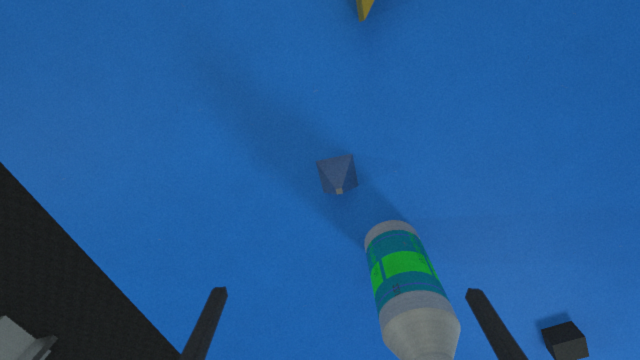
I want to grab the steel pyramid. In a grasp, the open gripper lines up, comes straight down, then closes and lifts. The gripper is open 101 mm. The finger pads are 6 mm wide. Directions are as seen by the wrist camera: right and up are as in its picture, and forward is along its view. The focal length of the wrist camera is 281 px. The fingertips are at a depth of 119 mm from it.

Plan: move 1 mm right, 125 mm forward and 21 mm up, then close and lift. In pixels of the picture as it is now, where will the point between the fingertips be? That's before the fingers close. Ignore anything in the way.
[333, 210]

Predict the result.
The fingers miss it, and close on air.
